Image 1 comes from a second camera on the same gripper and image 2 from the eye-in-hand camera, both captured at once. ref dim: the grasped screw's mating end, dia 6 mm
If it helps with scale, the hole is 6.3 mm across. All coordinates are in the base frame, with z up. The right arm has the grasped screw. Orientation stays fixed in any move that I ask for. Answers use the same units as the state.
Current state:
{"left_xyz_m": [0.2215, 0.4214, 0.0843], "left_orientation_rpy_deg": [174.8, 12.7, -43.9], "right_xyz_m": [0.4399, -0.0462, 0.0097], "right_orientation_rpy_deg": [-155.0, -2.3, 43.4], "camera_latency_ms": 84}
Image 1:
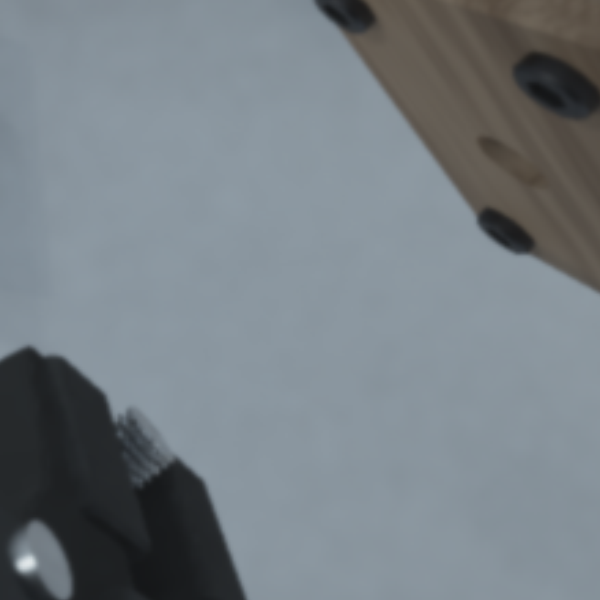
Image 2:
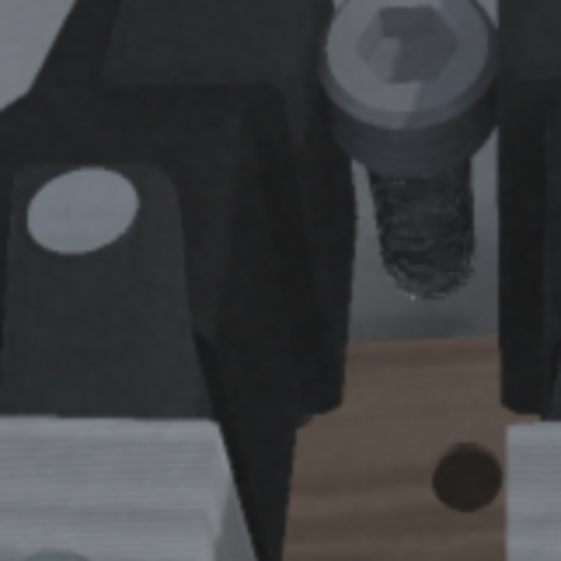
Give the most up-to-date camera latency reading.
84 ms
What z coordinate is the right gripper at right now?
0.0097 m
